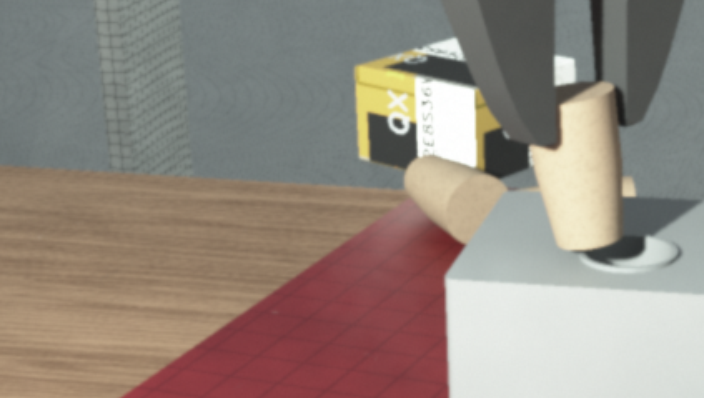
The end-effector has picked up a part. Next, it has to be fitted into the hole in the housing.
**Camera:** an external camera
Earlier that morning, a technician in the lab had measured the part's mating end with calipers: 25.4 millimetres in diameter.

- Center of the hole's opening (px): [628, 250]
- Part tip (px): [590, 238]
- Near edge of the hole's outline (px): [628, 266]
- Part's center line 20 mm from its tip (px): [579, 173]
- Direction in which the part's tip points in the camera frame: [0.14, 0.94, 0.30]
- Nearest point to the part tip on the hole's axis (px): [628, 240]
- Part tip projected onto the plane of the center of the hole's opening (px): [590, 249]
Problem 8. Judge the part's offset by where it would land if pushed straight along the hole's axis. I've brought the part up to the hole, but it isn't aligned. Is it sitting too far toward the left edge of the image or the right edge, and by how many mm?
The left edge, 11.2 mm
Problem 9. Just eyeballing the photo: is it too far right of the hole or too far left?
It's too far left.
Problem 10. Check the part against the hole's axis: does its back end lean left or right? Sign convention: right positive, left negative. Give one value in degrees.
-8
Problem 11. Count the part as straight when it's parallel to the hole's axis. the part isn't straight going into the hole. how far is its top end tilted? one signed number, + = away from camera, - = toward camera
+3°
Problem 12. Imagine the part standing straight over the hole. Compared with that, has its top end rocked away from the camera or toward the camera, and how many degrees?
Away from the camera, 3 degrees.
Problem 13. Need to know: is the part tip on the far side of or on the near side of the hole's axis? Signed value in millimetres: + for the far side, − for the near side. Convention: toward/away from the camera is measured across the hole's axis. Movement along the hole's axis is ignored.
1.5
